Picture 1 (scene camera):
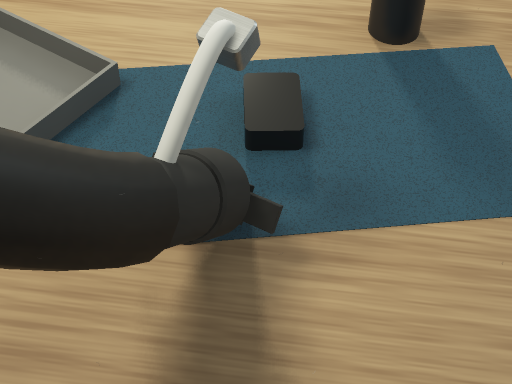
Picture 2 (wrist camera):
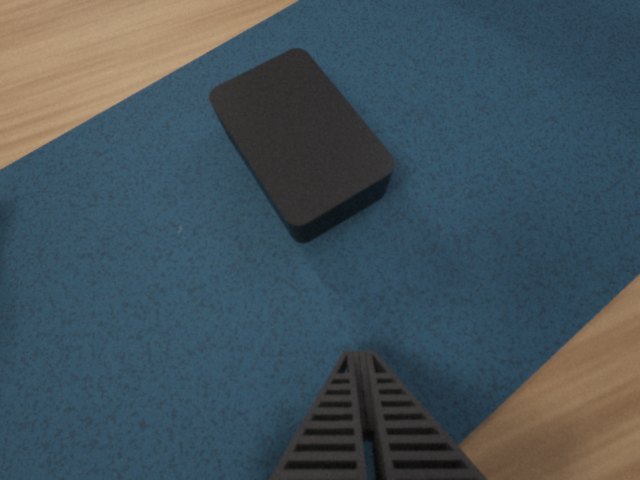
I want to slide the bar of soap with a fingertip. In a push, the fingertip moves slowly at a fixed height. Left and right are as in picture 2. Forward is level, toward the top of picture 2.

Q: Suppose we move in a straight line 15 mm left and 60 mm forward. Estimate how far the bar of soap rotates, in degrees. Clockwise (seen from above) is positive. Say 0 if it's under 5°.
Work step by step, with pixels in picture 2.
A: The push goes from [358, 357] to [317, 205].
In picture 2, it goes mostly up.
The center of mass is at [299, 143].
The push's line passes through the center of mass.
Pushing up, through the center of mass, slides it with almost no turn.
Answer: 0
